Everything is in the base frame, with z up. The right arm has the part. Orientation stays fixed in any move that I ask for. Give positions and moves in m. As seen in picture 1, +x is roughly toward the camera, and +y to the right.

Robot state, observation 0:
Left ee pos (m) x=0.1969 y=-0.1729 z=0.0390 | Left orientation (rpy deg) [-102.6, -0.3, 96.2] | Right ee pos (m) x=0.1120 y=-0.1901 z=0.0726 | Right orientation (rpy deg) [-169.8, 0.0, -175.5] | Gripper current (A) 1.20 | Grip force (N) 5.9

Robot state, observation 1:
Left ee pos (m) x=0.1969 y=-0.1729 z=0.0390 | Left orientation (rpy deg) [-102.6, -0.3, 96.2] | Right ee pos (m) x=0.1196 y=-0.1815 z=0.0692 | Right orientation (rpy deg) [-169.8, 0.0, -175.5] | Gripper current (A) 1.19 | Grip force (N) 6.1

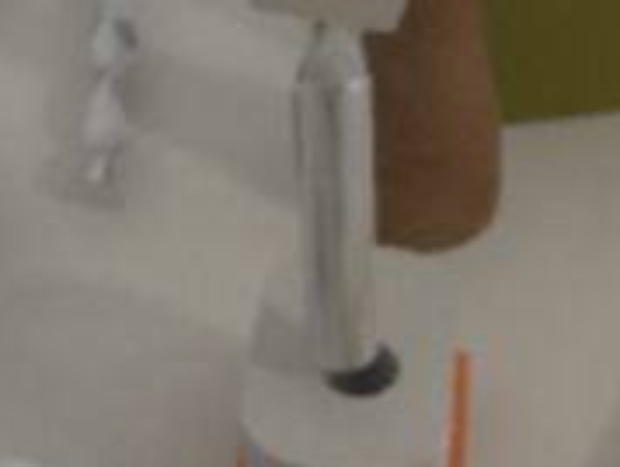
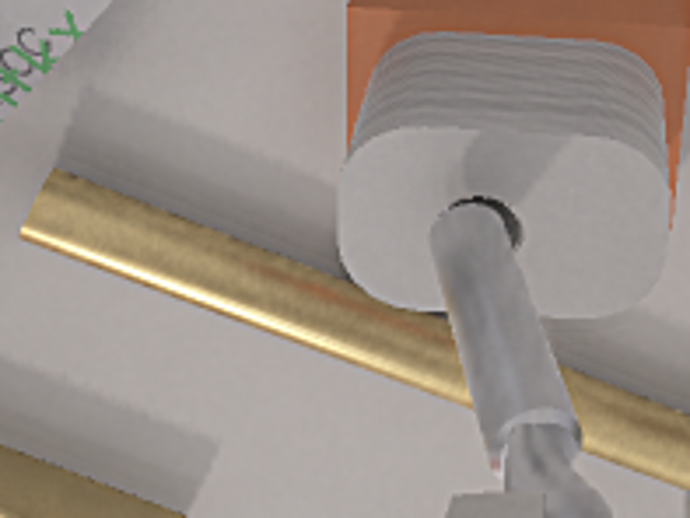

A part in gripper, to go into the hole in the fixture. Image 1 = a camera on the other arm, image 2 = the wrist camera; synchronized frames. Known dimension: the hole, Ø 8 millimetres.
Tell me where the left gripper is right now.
x=0.1969 y=-0.1729 z=0.0390
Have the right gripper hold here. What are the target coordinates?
x=0.1196 y=-0.1815 z=0.0692
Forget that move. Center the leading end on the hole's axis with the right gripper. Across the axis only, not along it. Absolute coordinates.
x=0.1184 y=-0.1797 z=0.0692
